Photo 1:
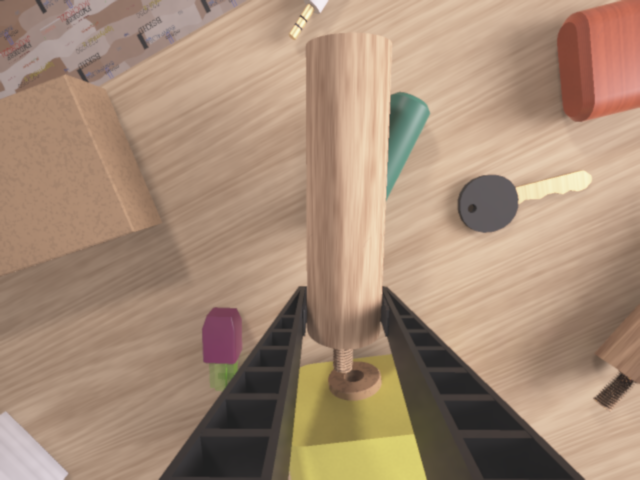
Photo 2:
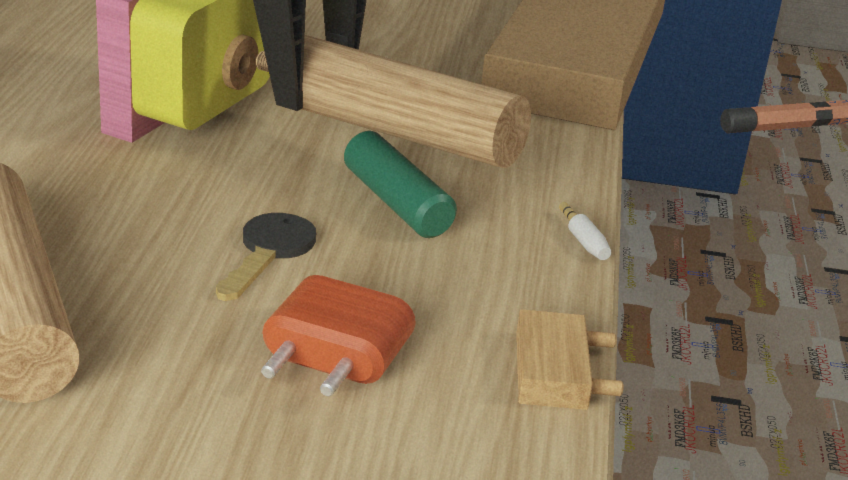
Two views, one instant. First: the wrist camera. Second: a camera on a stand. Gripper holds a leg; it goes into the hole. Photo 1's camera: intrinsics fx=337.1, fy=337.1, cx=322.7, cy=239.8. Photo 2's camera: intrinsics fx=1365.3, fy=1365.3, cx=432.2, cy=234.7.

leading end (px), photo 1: (342, 367)
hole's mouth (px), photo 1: (353, 375)
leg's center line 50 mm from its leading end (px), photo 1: (344, 250)
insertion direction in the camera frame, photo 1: [0.14, 0.97, 0.20]
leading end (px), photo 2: (261, 60)
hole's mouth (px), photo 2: (244, 63)
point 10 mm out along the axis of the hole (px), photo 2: (265, 69)
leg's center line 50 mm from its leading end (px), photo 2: (362, 88)
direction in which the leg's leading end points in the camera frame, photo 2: [-0.83, -0.28, 0.48]
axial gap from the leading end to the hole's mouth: 0.0055 m
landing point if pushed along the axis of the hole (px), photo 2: (250, 56)
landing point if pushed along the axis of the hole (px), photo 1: (344, 379)
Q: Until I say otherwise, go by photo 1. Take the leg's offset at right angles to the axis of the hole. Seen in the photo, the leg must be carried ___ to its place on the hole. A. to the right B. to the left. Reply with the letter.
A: A
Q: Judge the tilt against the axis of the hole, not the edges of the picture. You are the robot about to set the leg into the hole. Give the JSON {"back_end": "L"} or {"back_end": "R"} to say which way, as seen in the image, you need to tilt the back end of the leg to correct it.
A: {"back_end": "L"}
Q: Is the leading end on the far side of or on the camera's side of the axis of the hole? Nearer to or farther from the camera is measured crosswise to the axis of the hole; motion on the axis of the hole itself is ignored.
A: camera's side
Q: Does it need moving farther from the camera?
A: Yes.
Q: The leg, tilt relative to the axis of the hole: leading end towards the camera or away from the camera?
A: away
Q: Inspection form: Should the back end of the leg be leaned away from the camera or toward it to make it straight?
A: The back end should be leaned 4° away from the camera.
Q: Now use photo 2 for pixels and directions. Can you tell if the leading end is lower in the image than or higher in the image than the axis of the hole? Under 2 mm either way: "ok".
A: higher
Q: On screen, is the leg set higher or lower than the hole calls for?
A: higher
